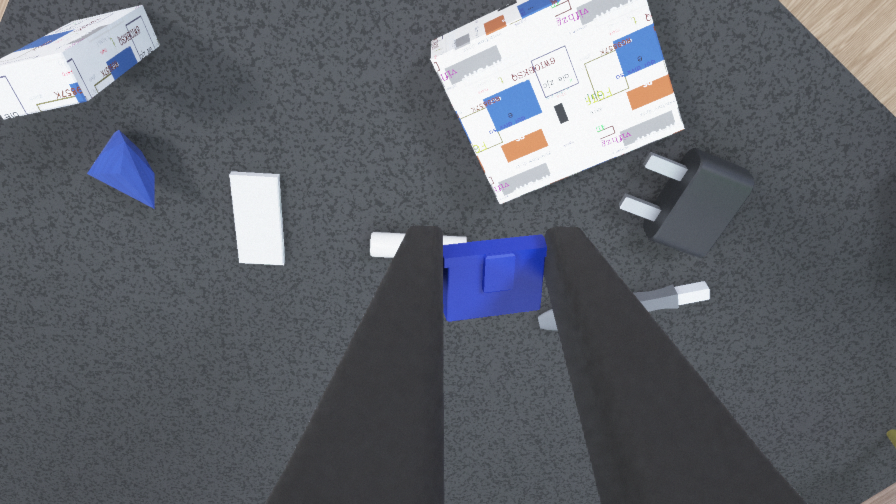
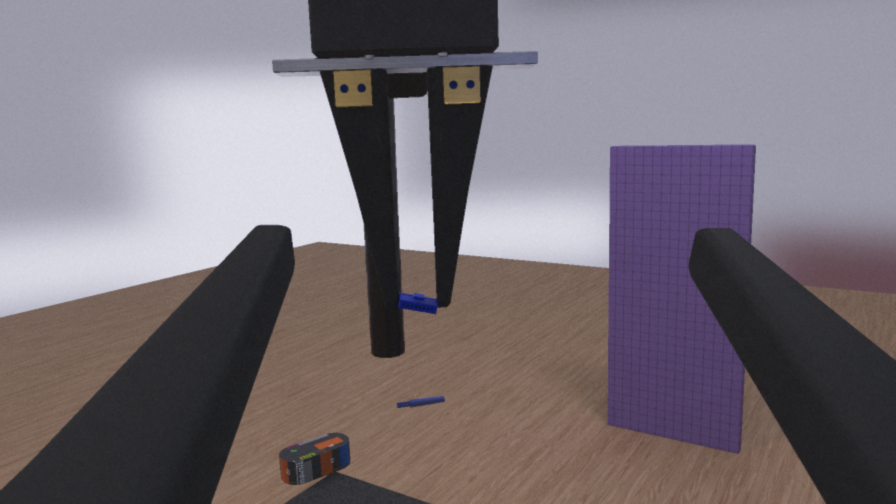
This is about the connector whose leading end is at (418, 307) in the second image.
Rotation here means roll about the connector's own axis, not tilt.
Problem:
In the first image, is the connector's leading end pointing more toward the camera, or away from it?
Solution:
Away

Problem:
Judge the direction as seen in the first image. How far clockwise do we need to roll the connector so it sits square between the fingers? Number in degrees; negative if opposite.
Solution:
13

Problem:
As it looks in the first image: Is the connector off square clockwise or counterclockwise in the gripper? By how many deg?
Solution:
13° counterclockwise

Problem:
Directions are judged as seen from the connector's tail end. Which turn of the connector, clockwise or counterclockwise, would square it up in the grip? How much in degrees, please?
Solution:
13° clockwise

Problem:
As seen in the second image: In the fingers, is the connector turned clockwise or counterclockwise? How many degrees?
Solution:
13° clockwise
